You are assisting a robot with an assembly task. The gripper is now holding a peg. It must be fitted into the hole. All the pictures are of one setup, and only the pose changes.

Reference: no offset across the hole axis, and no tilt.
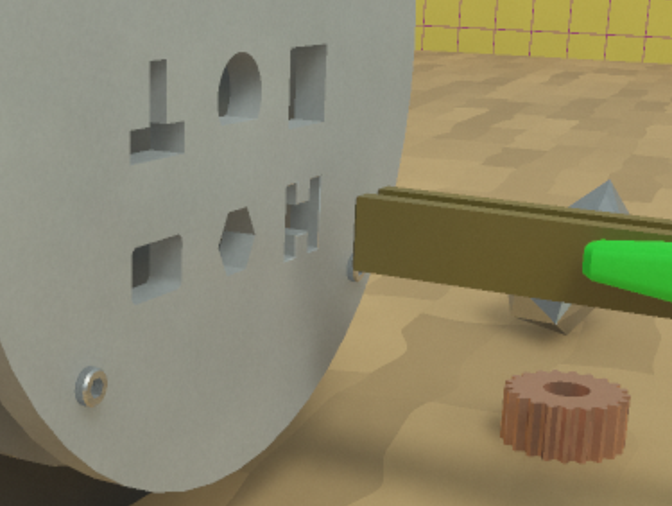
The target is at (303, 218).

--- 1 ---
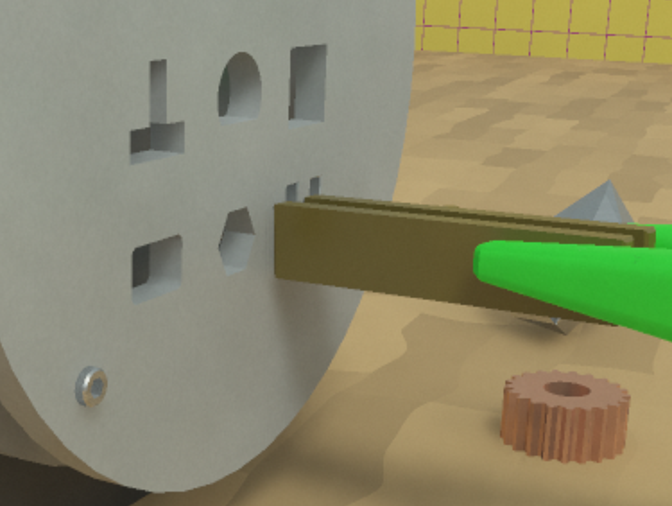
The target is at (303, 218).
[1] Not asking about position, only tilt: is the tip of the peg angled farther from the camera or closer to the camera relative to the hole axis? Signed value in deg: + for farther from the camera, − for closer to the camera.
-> 8

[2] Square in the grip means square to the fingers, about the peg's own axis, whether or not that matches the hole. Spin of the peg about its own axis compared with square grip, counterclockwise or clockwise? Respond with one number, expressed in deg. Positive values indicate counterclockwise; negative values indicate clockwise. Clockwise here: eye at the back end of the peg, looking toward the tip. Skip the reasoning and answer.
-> 0

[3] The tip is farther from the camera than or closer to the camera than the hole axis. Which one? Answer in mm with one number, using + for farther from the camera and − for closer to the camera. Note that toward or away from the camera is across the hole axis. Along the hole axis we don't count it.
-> -4.6

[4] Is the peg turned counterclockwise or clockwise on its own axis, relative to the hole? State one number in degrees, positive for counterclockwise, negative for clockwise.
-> 0

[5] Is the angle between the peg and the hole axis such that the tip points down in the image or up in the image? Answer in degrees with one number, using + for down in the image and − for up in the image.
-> 1

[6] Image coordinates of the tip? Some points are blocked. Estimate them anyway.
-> (293, 235)

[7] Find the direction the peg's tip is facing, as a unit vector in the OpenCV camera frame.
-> [-0.81, -0.14, 0.57]

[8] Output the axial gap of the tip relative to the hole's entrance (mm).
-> 1.1

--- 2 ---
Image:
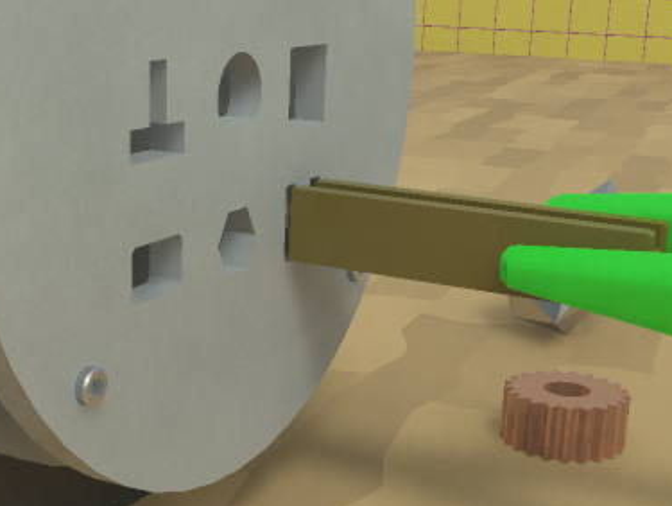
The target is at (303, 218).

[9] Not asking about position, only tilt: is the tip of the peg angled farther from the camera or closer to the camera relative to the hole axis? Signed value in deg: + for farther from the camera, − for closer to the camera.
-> 0

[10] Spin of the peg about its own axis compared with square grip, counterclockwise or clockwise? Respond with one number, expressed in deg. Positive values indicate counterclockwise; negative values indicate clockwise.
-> -14

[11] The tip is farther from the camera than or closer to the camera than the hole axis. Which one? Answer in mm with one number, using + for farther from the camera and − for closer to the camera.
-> 0.0

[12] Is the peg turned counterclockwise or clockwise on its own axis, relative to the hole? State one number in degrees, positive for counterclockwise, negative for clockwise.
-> 0

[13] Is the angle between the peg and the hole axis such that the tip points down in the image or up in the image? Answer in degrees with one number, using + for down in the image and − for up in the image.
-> 0

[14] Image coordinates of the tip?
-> (304, 218)

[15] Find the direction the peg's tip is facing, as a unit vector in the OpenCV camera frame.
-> [-0.87, -0.17, 0.46]

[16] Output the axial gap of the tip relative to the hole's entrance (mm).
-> 0.2

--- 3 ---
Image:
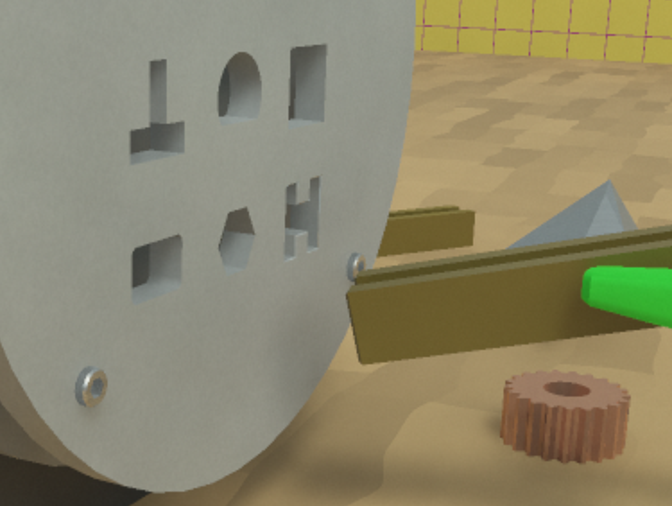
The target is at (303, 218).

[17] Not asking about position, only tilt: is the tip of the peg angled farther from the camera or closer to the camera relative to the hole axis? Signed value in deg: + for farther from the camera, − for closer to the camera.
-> -12

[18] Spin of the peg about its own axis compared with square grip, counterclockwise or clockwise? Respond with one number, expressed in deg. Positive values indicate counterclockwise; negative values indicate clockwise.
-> 7

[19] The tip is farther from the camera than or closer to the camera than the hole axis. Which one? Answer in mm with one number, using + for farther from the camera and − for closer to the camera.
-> -4.4

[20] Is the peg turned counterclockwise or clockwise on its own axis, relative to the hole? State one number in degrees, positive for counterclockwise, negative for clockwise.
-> 5

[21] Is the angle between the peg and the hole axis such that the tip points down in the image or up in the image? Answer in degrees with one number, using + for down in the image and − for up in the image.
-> 17

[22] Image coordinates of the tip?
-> (357, 317)

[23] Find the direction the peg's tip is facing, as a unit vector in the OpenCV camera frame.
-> [-0.95, 0.13, 0.27]

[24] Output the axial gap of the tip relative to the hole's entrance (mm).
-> 13.7

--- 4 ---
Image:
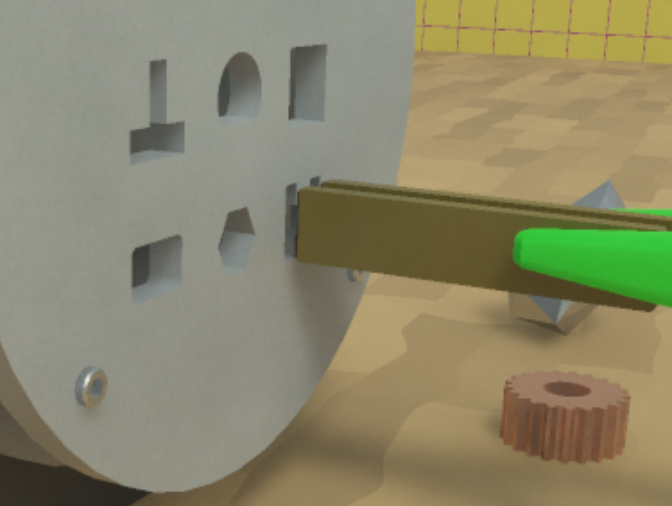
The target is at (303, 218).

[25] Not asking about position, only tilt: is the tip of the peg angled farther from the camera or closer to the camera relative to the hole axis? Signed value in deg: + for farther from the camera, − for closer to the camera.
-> 0

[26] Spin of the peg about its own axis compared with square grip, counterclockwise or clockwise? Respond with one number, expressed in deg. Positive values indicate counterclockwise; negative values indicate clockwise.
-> 0

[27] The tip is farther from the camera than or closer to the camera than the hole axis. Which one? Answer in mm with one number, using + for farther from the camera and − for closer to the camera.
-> 0.1

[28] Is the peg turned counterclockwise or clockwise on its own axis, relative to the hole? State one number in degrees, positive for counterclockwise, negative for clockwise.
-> 0

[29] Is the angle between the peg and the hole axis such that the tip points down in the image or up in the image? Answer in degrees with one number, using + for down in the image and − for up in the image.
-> 0

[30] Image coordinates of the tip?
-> (312, 219)

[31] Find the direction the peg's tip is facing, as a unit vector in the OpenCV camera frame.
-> [-0.88, -0.15, 0.45]

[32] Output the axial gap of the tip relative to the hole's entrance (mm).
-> 1.5

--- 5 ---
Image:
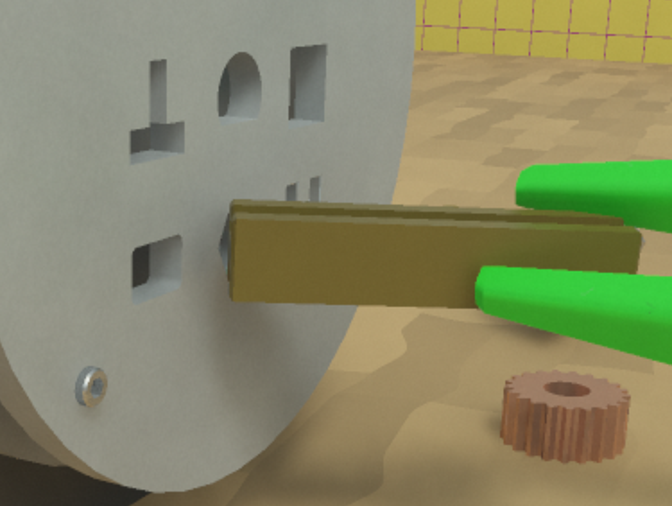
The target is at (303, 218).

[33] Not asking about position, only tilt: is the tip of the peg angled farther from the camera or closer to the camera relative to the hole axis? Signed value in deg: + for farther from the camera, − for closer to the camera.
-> -32

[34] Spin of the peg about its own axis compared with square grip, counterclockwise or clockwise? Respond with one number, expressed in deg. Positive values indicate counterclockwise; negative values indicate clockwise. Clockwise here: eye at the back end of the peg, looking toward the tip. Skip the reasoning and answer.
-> -28

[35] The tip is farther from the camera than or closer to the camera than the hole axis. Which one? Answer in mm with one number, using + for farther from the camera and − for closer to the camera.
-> -30.2

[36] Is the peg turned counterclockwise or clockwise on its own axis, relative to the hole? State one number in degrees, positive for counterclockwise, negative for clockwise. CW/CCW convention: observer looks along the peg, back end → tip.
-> 2

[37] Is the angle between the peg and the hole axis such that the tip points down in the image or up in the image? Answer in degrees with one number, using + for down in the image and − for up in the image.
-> 6

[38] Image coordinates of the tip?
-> (229, 249)

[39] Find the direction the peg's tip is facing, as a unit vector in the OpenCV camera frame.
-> [-1.00, -0.03, -0.08]

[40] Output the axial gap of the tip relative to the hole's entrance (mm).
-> 4.6

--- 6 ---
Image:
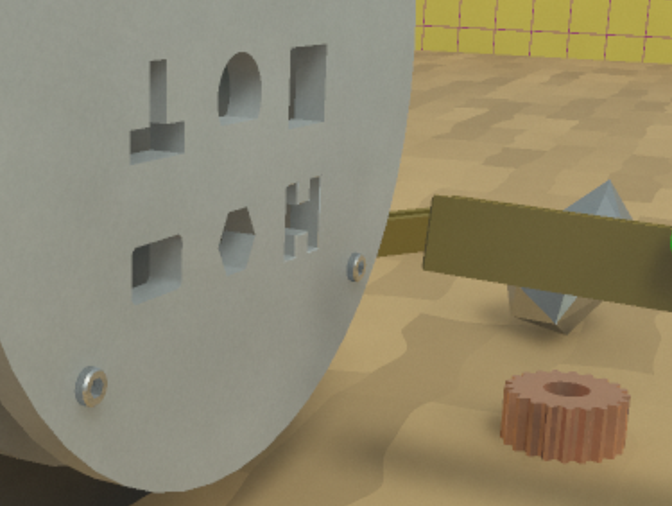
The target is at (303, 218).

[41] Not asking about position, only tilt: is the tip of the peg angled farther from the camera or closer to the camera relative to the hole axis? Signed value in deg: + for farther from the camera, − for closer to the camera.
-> -1

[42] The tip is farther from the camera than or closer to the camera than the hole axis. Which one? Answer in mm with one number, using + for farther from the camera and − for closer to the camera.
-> 4.2

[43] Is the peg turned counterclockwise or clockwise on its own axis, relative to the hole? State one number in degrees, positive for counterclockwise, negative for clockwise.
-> -9

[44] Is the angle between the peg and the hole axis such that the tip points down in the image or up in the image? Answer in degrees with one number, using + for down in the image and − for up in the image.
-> -1

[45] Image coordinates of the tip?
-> (438, 231)

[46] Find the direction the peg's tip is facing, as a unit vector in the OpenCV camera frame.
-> [-0.88, -0.18, 0.44]

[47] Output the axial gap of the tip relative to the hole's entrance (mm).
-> 21.2

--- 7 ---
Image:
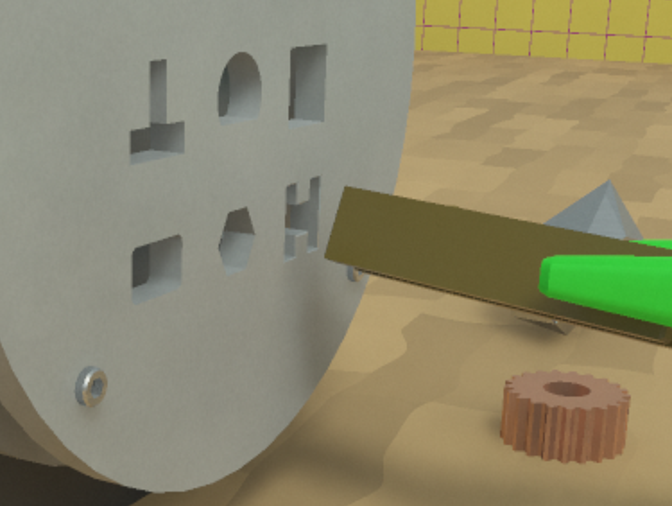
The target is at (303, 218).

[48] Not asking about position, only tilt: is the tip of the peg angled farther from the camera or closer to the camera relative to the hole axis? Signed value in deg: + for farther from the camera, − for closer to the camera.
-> 13

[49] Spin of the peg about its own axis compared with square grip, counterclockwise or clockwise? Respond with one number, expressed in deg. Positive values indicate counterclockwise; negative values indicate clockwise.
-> -15

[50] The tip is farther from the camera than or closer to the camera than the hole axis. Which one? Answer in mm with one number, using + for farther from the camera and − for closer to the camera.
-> -1.3

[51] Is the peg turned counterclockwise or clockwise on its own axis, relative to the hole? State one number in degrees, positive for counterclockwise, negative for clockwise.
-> -21

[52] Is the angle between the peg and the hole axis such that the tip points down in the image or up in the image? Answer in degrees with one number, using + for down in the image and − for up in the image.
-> -4

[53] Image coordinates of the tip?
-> (353, 230)

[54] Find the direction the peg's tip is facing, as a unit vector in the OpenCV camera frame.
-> [-0.74, -0.23, 0.63]

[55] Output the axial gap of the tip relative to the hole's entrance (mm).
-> 9.4
